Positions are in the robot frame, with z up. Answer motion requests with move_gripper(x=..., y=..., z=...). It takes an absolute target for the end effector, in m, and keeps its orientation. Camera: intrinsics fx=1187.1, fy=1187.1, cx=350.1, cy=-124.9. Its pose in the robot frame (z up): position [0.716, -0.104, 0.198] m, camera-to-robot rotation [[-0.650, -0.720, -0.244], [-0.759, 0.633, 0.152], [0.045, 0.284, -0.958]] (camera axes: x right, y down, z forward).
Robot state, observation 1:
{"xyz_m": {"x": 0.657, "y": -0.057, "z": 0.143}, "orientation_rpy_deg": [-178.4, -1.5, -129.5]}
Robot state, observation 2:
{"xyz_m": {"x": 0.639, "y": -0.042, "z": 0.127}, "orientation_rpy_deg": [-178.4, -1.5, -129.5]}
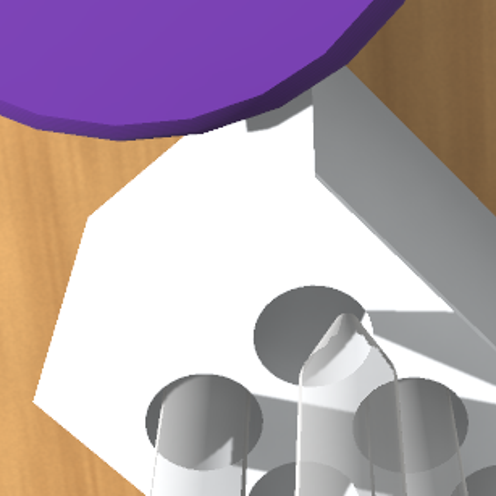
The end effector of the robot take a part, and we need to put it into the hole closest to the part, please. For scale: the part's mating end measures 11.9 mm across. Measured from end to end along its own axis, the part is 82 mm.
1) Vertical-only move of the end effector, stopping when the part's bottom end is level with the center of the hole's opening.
move_gripper(x=0.639, y=-0.042, z=0.126)
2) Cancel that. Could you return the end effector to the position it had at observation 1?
move_gripper(x=0.657, y=-0.057, z=0.143)
